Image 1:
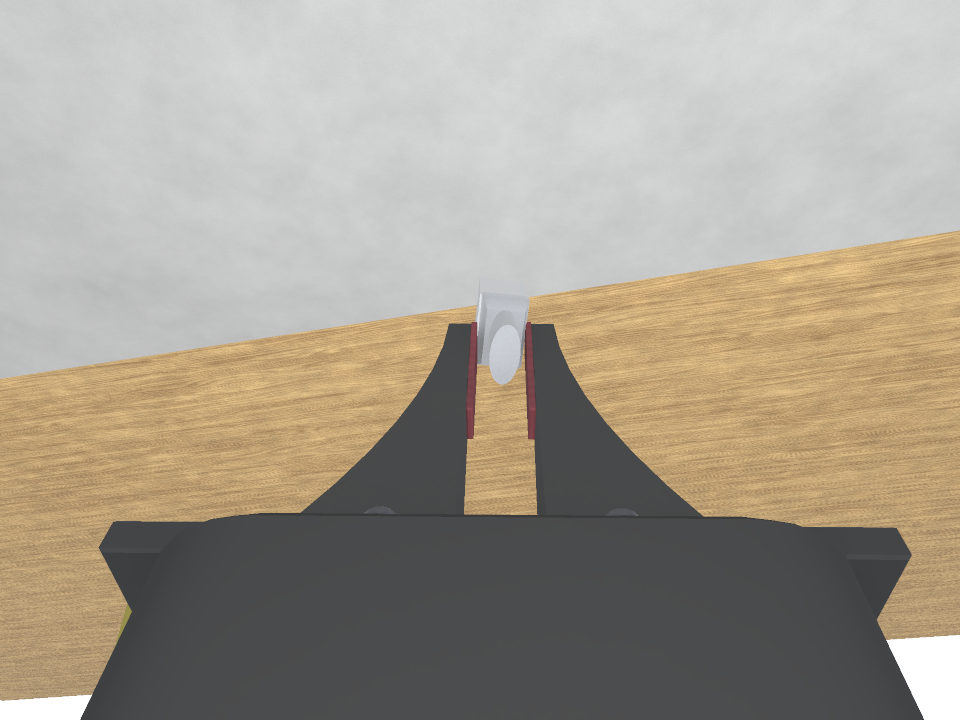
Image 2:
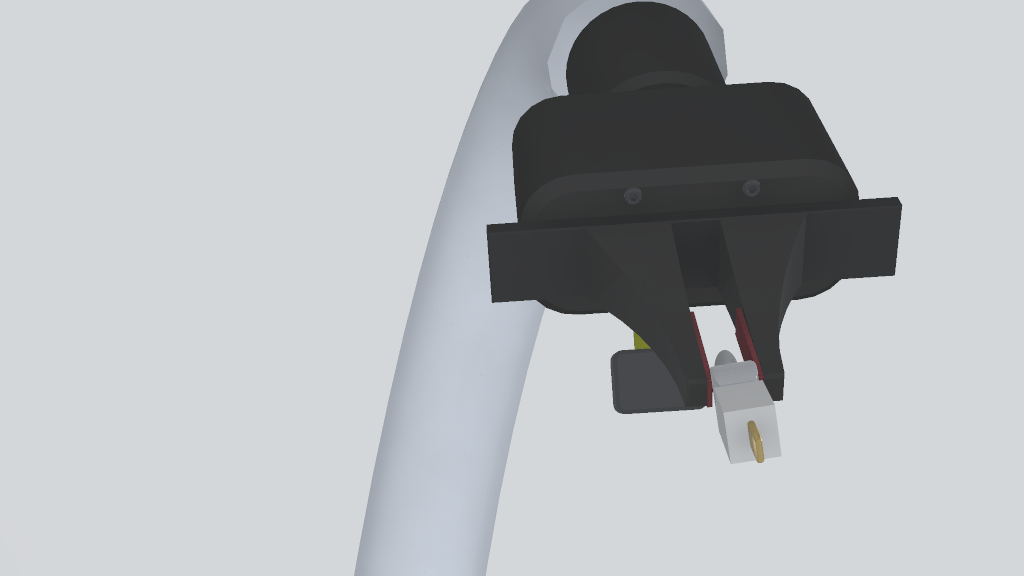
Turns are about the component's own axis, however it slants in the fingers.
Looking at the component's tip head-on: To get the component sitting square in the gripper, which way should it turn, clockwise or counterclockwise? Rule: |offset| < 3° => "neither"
clockwise
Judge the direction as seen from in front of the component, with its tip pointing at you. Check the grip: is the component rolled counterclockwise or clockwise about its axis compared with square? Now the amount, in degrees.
6.3° counterclockwise
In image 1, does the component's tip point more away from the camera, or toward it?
away
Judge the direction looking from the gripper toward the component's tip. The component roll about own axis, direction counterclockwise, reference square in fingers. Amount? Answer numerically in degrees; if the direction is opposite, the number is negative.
-6.3
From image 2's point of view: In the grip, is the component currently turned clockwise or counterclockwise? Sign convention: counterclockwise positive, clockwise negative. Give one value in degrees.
+6.3
